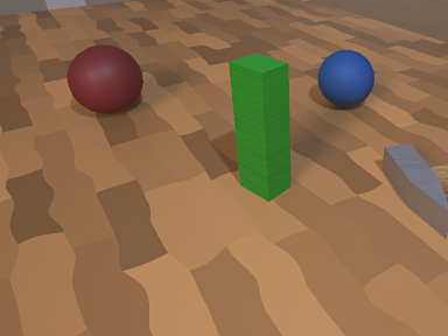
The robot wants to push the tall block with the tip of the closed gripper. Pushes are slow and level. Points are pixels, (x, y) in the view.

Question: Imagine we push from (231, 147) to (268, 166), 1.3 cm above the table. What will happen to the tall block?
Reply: It slides, and turns clockwise by about 35° (seen from above).
